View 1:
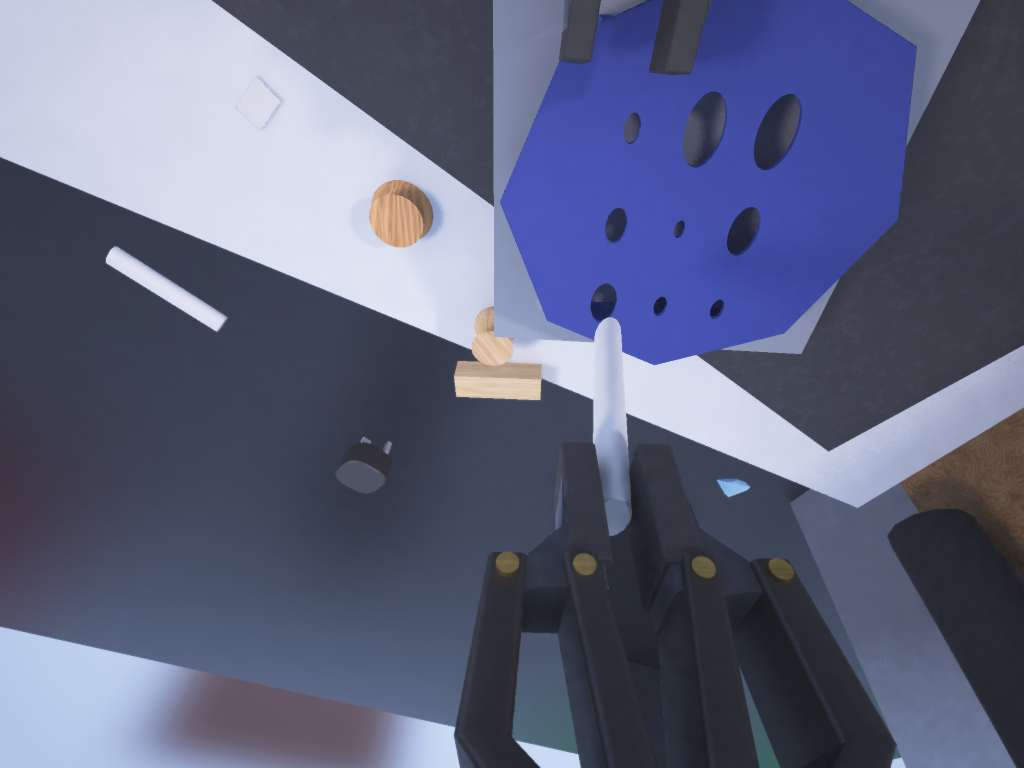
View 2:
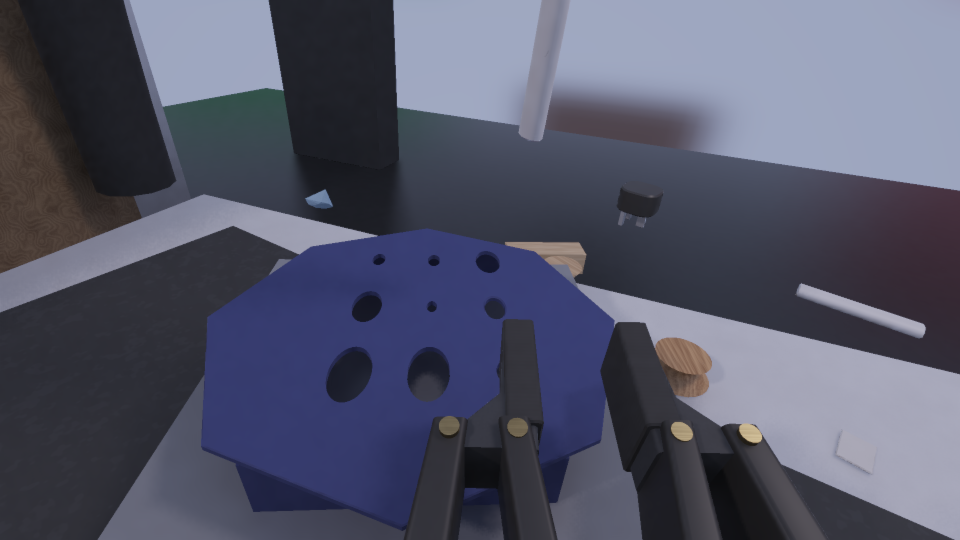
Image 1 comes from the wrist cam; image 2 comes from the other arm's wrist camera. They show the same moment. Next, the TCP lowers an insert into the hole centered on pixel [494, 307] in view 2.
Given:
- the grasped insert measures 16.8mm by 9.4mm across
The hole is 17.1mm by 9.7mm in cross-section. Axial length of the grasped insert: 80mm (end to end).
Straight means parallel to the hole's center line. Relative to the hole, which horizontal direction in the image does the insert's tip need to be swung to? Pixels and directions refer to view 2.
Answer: Right
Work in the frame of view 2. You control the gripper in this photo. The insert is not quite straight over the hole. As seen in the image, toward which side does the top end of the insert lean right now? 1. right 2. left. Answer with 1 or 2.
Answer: 1
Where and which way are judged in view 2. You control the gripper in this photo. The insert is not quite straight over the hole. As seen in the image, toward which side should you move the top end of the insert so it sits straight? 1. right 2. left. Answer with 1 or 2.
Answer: 2
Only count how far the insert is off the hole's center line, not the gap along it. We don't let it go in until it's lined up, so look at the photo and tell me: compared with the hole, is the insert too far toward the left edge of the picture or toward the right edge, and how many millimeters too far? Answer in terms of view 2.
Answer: Toward the right edge, 7.0 mm
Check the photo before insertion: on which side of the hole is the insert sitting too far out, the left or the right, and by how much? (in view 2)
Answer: The right, 7.0 mm
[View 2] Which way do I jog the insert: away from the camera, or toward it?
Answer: toward
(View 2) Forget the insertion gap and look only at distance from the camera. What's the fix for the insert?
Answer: Move it toward the camera.
